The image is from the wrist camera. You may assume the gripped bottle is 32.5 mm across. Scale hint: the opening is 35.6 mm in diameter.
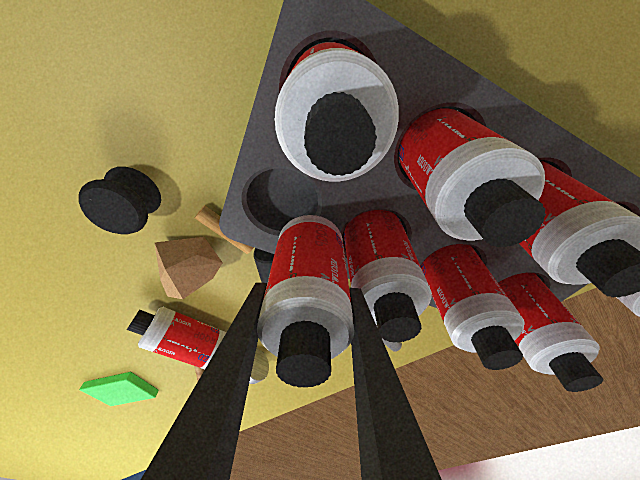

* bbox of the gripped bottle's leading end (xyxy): [283, 217, 338, 264]

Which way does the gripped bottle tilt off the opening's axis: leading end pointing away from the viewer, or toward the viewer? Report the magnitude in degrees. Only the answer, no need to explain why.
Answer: 6° away

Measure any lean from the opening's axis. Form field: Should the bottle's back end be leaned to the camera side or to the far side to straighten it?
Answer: The back end should be leaned 6° to the far side.
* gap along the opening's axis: 7 mm

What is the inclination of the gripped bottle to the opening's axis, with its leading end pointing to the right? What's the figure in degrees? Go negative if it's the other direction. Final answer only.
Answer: 1
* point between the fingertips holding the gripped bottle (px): (308, 290)
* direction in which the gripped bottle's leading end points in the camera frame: [0.00, -0.52, 0.85]
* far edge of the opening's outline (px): (280, 233)

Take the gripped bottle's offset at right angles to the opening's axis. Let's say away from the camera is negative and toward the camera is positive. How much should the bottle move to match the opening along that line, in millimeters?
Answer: +16 mm

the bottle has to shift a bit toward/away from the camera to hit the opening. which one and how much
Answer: toward, 16 mm
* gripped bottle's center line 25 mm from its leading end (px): (309, 272)
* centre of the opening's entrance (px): (282, 204)

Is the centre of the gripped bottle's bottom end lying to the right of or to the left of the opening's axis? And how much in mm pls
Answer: 16 mm right

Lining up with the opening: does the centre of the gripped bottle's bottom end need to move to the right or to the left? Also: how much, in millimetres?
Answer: 16 mm left
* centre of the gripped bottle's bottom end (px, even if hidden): (310, 241)
